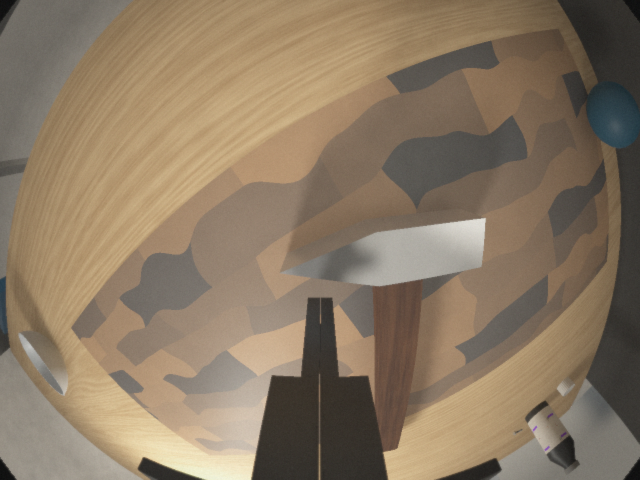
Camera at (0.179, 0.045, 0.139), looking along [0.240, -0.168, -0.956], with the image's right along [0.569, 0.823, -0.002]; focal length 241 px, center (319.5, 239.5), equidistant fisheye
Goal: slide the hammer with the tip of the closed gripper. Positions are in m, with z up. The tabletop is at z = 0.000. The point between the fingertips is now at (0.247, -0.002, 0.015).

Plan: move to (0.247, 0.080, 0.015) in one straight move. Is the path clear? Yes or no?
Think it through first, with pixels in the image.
Path of the gripper's tip: (320, 310) to (435, 237)
Height above the table: 0.015 m to 0.015 m
After 0.027 m, a finger hits the hammer at (371, 274).
Answer: No
